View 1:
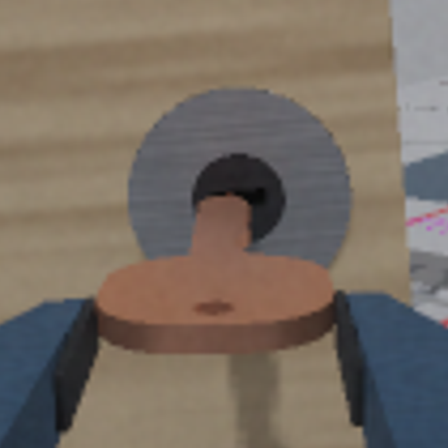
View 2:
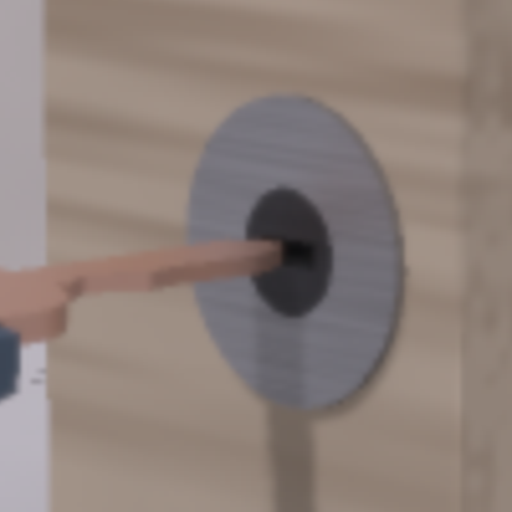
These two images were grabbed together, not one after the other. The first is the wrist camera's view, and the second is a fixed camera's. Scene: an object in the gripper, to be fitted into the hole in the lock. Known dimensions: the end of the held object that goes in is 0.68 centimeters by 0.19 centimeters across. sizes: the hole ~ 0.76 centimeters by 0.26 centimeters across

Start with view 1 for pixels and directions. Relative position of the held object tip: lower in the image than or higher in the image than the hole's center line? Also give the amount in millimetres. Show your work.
Tip at (225, 201), hole at (238, 199)
Gap along the axis ≈ 0.2 mm
Pushed straight in, it lands at (225, 201)
Its miss has a component of 2.3 px down in the image
Scale that way ≈ 7.08 px/mm
Offset = 2.3 / 7.08 = 0.3 mm
Final answer: 0.3 mm lower
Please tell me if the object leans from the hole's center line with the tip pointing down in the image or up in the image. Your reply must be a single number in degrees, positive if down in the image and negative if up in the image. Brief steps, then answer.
Tip at (225, 201)
50 mm back along its center line: (214, 318)
If it were straight, that would be at (190, 326)
The difference has a component of 8.1 px up in the image
At about 9.93 px/mm, that's 8.1 / 9.93 = 0.8 mm
Its tail end leans asin(0.8 / 50) = 1° that way, so its tip points down in the image
Final answer: 1
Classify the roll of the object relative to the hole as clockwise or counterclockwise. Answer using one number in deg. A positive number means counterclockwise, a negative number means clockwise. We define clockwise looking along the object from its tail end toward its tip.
-4
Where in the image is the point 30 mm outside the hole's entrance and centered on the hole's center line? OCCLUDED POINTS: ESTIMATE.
(223, 262)
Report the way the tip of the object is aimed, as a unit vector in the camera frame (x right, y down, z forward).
[0.01, -0.16, 0.99]
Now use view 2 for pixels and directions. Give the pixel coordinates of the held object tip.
(274, 252)
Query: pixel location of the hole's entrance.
(288, 252)
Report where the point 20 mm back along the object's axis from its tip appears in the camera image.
(123, 275)
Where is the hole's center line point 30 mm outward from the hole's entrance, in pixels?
(47, 289)
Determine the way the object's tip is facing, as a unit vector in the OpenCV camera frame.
[0.70, -0.12, 0.71]
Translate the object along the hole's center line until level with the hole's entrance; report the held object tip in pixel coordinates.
(276, 251)
